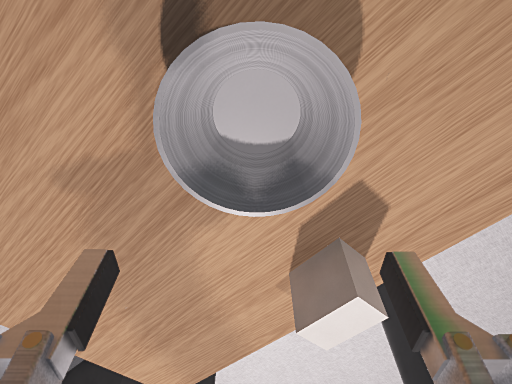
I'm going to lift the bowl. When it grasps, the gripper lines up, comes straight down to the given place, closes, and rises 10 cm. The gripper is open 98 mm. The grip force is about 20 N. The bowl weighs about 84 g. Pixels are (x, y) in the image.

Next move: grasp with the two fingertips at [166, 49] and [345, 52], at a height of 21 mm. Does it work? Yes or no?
No
